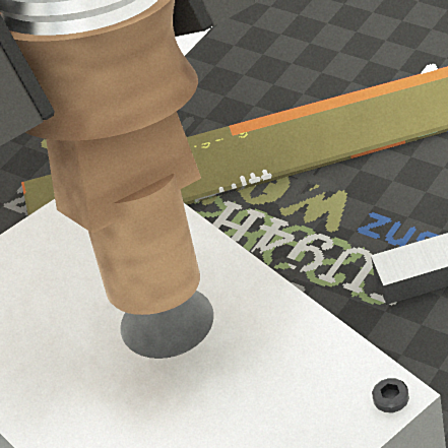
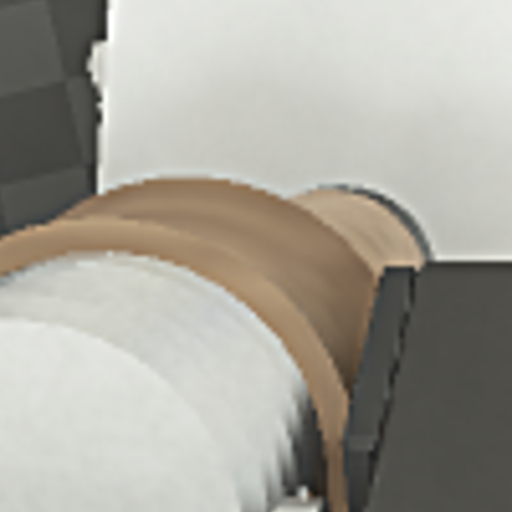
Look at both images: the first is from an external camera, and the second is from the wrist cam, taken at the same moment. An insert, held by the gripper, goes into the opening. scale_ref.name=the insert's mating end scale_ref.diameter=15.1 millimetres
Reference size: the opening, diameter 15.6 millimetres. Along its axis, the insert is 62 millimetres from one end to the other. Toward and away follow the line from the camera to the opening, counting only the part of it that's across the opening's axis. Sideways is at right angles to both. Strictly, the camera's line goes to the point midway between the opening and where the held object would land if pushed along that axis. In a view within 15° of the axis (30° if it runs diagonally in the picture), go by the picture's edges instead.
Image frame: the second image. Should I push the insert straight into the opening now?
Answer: No. Swing the insert's back end 9° right and 10° up in the image, pivoting on its tip. Then slide it straight in.
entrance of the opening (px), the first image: x=167, y=321
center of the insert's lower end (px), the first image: x=154, y=287
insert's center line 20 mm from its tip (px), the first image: x=126, y=182
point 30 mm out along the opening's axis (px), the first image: x=122, y=195
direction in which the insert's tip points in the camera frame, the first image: [0.06, 0.80, 0.60]
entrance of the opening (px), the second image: x=338, y=283
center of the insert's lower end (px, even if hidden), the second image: x=331, y=286
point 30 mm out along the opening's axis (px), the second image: x=305, y=295
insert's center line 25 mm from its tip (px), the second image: x=238, y=364
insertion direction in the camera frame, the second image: [-0.10, 0.13, 0.99]
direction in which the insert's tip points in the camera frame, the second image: [0.06, -0.04, 1.00]
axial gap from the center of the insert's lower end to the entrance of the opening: 9 mm
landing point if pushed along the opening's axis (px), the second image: x=339, y=283
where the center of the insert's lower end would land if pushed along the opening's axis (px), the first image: x=166, y=321
